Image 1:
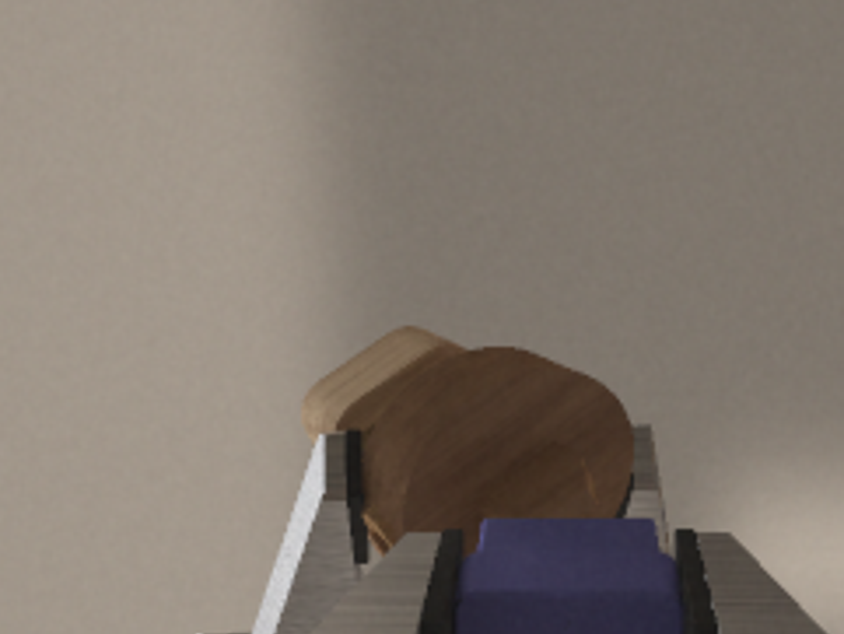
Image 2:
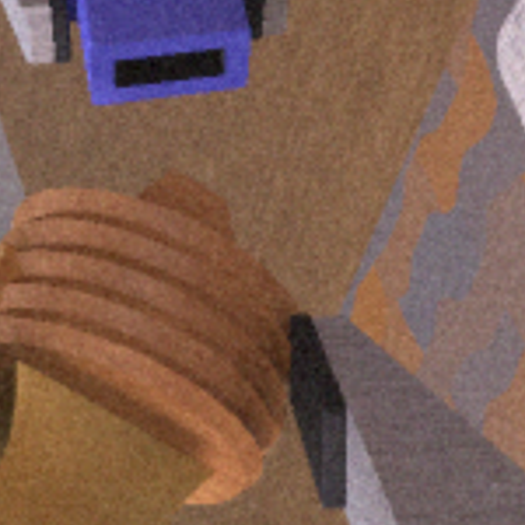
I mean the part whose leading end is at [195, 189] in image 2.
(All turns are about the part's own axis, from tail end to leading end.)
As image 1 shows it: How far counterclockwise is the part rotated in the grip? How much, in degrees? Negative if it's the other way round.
29.1
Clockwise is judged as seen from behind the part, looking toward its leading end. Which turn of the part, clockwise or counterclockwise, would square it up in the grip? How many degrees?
counterclockwise, 29.1 degrees
